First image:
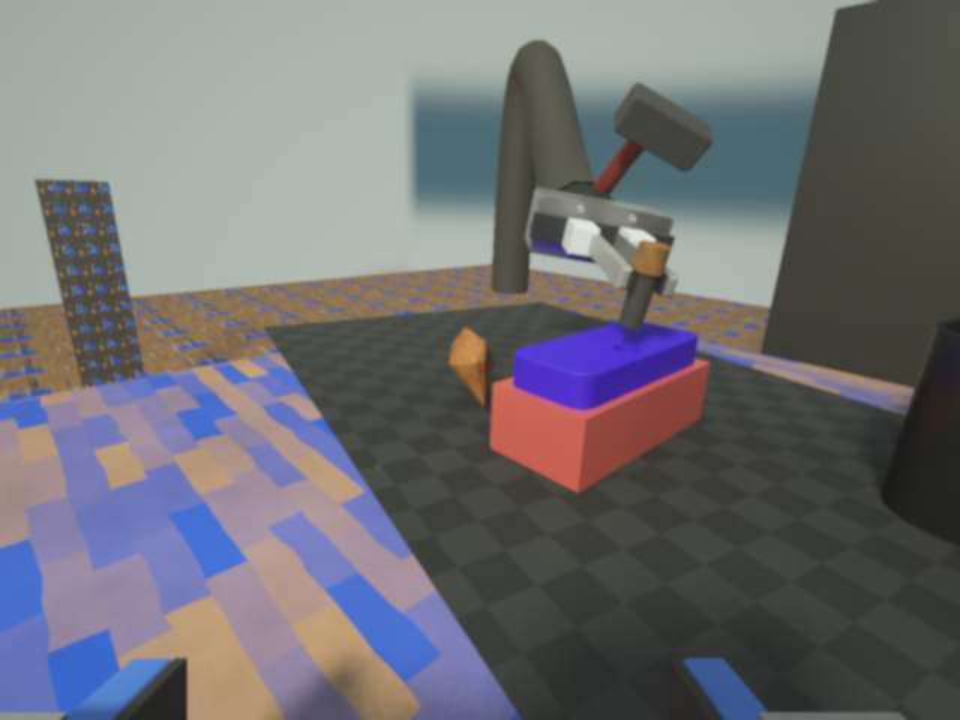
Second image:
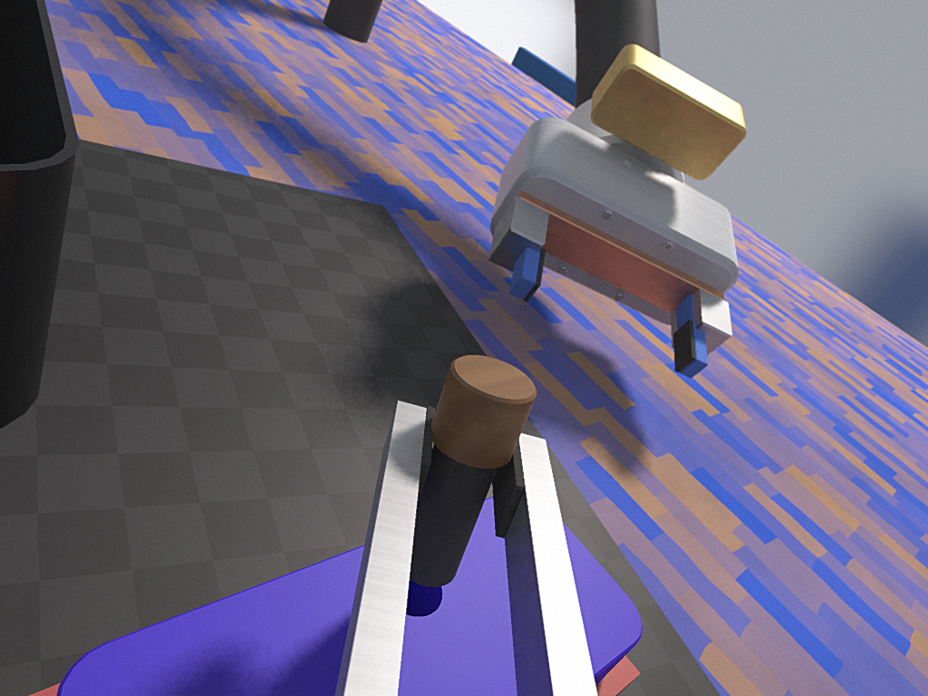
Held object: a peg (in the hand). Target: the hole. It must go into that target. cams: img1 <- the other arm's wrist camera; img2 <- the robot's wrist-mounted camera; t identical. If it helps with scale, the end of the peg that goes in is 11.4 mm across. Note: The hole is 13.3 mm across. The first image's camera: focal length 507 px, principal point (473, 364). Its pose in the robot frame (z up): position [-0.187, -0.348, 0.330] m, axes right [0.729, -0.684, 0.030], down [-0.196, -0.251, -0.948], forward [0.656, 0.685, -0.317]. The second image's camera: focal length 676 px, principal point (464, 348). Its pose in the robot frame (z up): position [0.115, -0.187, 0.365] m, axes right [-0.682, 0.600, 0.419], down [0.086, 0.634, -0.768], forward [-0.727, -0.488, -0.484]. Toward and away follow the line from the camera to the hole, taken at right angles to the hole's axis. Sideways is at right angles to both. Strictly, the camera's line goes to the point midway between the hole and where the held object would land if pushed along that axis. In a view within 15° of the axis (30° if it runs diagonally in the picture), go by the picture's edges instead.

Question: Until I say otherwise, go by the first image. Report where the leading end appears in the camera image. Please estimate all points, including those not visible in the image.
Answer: (629, 326)
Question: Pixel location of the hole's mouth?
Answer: (626, 348)
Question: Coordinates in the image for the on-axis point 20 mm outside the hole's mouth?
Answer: (631, 308)
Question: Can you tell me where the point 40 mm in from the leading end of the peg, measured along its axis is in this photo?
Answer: (655, 245)
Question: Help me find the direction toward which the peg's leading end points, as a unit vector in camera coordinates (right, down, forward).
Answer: [-0.16, 0.89, 0.43]
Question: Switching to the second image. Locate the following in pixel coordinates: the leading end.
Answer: (425, 565)
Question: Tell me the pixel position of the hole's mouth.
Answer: (411, 585)
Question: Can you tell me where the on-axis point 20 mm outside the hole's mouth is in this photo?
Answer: (453, 519)
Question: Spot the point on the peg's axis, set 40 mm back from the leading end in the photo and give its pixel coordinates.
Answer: (493, 379)
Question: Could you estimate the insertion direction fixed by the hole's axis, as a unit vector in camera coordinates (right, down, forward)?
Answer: [-0.42, 0.77, 0.48]
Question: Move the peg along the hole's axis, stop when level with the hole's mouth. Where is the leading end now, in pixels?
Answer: (404, 598)
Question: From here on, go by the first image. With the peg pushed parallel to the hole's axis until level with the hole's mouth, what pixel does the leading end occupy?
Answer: (626, 346)
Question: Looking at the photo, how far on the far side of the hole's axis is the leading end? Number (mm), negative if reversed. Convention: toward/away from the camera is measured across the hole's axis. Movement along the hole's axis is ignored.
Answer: +3.5
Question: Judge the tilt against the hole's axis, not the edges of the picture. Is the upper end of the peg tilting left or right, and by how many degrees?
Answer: Right, 10 degrees
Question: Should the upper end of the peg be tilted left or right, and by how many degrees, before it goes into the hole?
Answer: Left, 10 degrees
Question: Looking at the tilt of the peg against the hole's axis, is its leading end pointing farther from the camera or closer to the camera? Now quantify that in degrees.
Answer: Farther, 4°
